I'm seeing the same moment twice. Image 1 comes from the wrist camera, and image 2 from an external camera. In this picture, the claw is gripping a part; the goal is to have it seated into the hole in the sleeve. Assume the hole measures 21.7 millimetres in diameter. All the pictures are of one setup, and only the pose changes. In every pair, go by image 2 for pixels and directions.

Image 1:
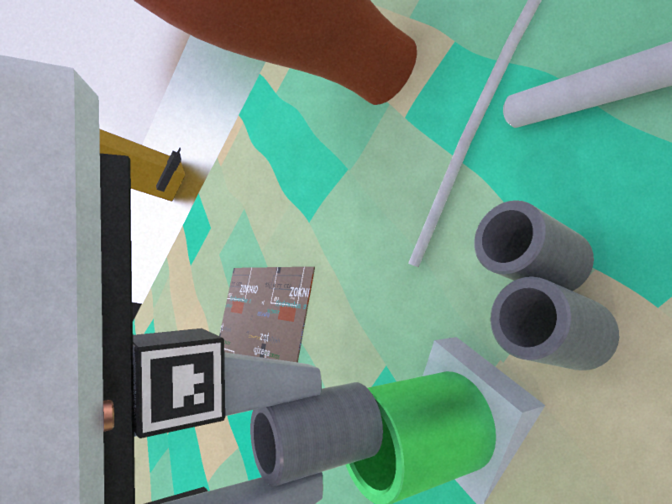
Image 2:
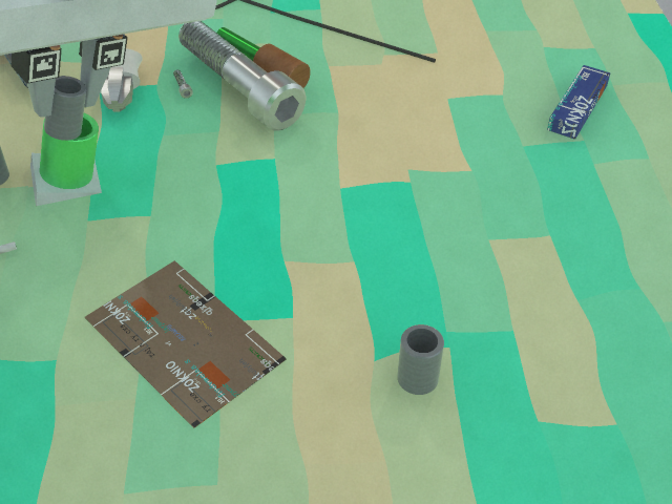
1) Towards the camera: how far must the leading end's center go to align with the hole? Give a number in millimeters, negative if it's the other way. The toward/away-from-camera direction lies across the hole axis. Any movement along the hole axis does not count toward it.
-5.4
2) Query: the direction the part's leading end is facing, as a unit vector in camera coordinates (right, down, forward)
[-0.28, 0.72, 0.64]

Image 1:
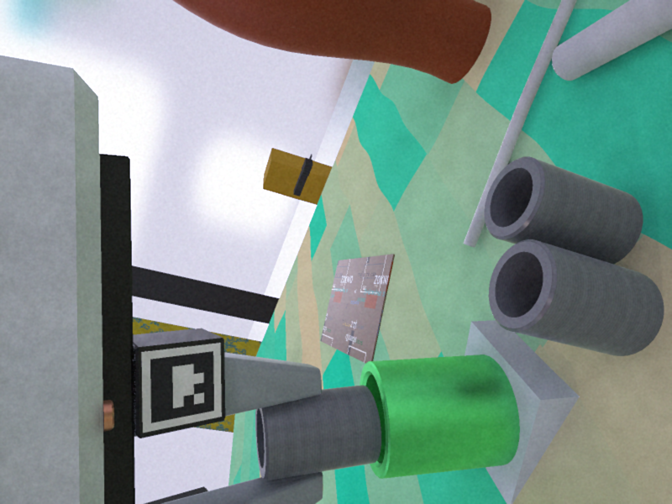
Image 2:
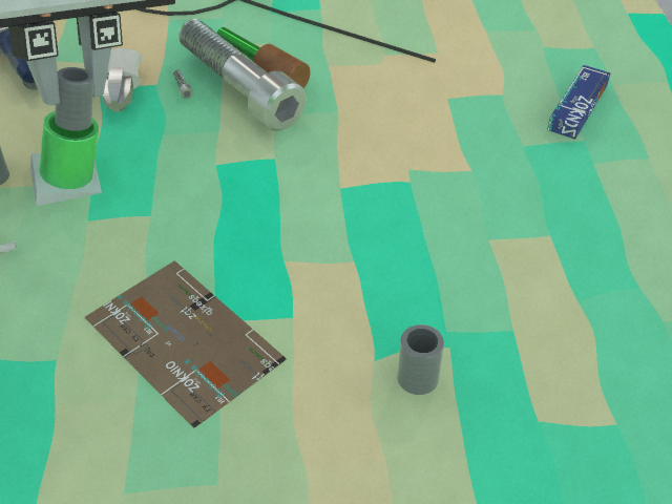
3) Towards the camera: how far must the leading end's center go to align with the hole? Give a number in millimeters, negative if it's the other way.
0.8
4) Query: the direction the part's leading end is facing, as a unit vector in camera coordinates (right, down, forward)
[-0.19, 0.79, 0.58]

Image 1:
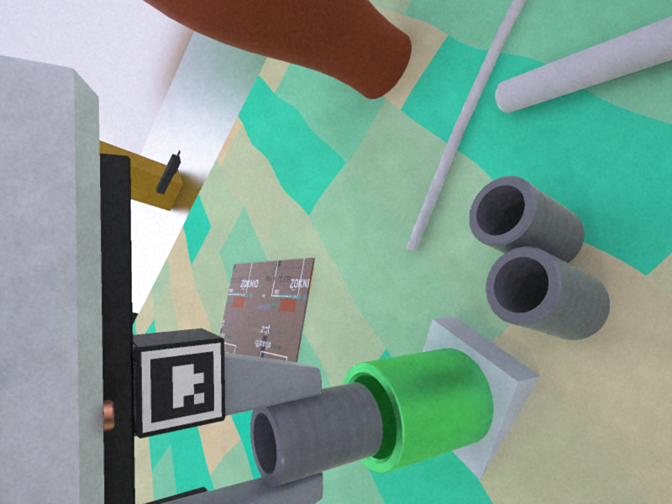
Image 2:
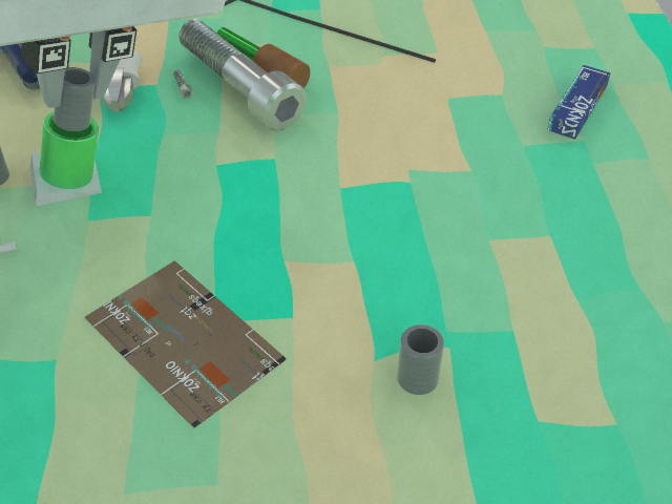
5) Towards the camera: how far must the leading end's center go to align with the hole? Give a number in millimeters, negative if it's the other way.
0.0
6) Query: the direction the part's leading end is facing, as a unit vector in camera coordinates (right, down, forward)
[-0.27, 0.73, 0.63]

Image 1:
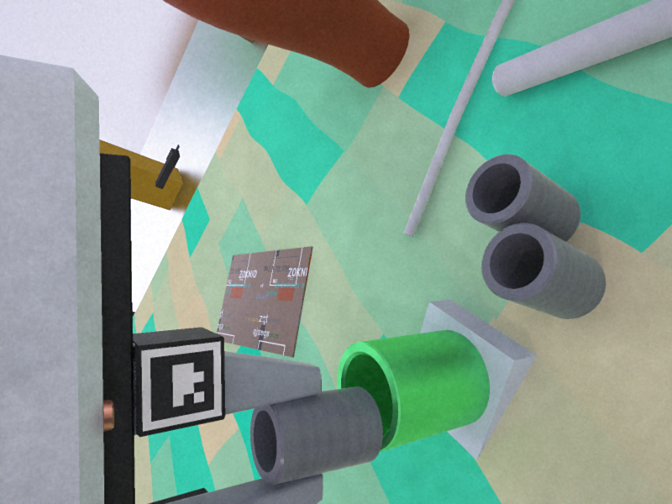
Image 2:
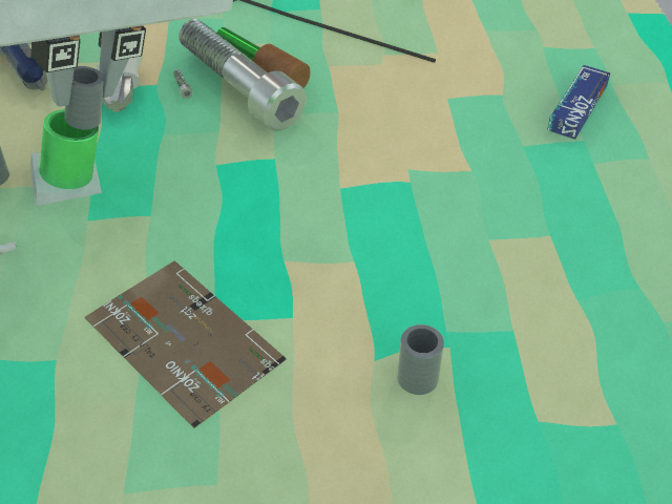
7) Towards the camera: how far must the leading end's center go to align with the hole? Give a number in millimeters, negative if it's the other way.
4.3
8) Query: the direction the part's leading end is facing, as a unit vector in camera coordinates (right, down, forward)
[-0.22, 0.70, 0.67]

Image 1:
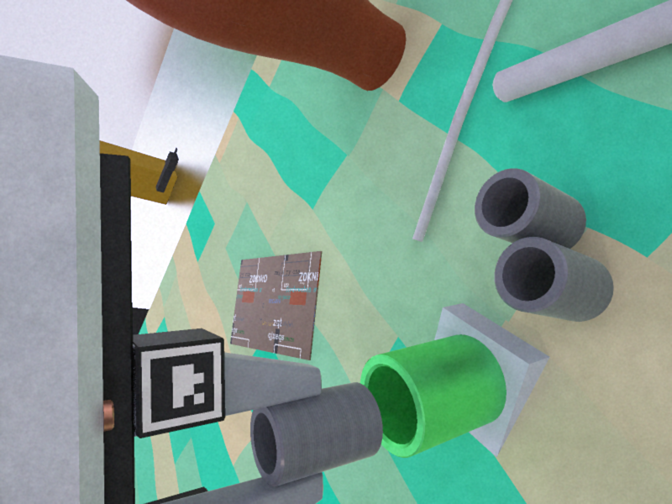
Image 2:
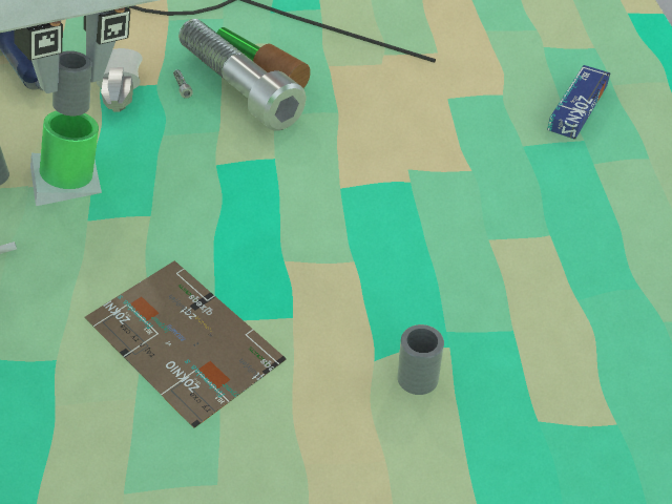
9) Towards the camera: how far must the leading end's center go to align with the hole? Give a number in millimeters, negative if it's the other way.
1.8
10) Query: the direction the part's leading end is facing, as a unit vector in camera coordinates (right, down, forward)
[-0.22, 0.70, 0.68]
